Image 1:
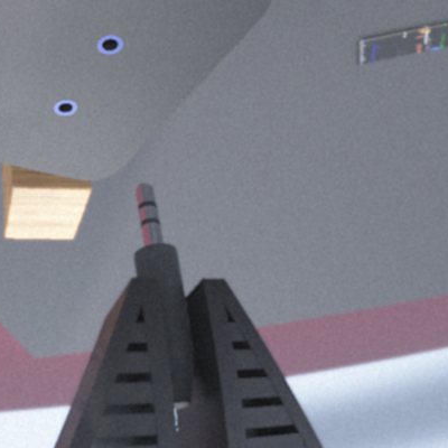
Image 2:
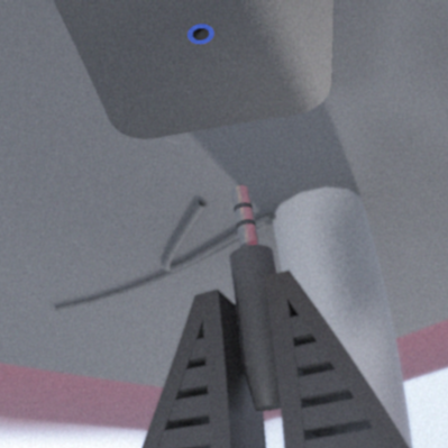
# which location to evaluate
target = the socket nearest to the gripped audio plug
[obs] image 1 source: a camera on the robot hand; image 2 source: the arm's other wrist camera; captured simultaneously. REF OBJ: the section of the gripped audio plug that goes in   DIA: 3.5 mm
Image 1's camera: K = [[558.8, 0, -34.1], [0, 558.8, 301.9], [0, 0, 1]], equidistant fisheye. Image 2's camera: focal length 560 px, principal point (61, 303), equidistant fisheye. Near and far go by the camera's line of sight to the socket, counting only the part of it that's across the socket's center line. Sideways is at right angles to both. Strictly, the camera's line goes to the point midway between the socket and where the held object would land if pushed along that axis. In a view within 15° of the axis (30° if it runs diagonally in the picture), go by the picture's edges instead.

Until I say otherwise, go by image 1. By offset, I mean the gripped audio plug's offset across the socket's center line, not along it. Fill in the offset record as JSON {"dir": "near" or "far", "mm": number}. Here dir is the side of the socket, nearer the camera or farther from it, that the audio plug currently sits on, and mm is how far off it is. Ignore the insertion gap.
{"dir": "near", "mm": 2}
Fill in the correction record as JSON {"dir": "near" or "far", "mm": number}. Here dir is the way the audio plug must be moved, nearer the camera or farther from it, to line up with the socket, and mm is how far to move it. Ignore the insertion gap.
{"dir": "far", "mm": 2}
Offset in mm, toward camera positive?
2 mm
